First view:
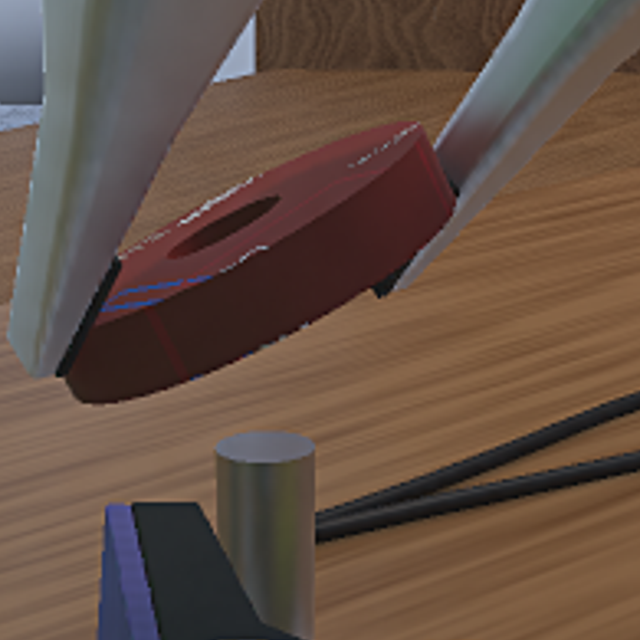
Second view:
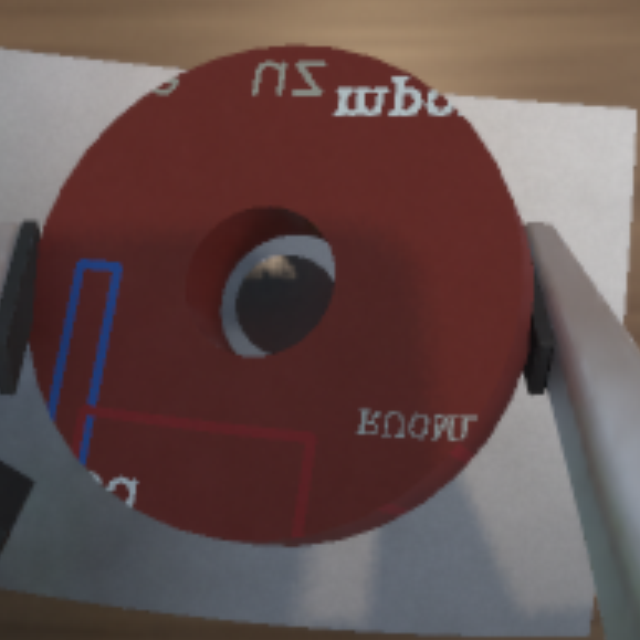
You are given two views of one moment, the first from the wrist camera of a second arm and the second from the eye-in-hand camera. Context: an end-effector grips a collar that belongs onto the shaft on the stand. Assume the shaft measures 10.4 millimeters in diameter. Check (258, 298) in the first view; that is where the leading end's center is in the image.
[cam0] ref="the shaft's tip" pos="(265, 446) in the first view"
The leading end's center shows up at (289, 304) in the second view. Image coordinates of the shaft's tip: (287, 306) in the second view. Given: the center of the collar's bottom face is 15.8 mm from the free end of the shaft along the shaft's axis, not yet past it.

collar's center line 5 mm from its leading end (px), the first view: (236, 255)
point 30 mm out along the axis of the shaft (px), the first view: (263, 158)
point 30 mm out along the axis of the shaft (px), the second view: (293, 325)
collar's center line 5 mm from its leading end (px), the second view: (271, 290)
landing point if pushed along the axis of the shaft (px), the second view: (287, 297)
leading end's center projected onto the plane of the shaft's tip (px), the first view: (259, 444)

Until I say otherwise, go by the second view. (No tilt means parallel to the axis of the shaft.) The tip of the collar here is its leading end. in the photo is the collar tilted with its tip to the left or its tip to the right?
right

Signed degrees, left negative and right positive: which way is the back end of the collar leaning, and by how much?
-19°

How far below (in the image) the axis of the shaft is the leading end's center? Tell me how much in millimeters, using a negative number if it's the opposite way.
-1

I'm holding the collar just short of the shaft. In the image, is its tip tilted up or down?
Down

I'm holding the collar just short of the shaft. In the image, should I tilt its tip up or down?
Up

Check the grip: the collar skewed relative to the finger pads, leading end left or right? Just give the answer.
right

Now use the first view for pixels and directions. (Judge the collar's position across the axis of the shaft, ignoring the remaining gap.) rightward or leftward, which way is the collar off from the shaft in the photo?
leftward

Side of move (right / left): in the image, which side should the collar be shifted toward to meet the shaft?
Right
